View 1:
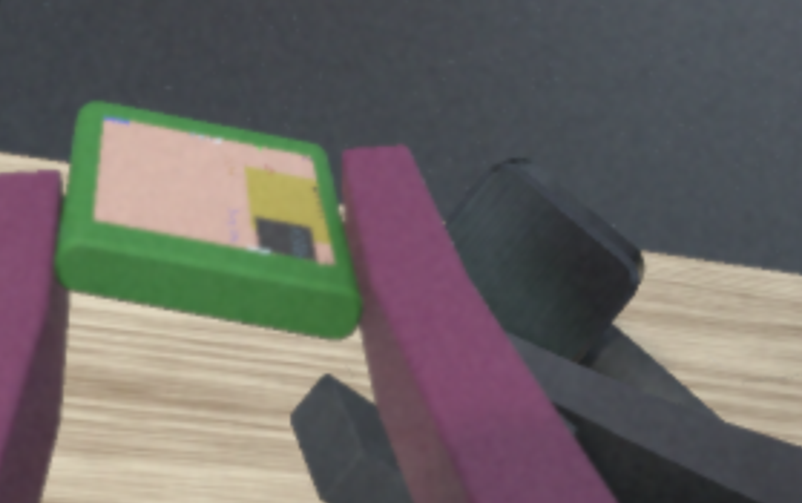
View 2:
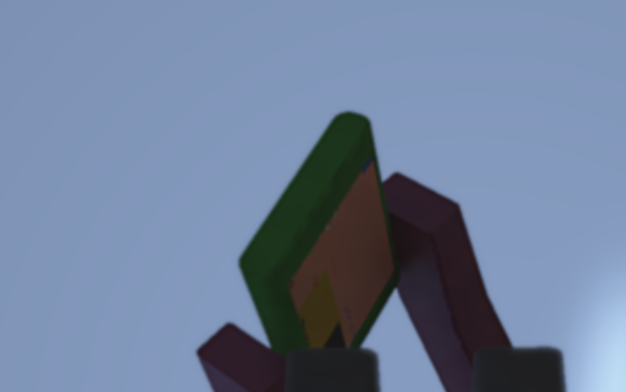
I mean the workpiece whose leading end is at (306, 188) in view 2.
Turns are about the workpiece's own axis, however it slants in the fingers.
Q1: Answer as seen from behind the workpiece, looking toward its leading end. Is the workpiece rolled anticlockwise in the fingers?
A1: no
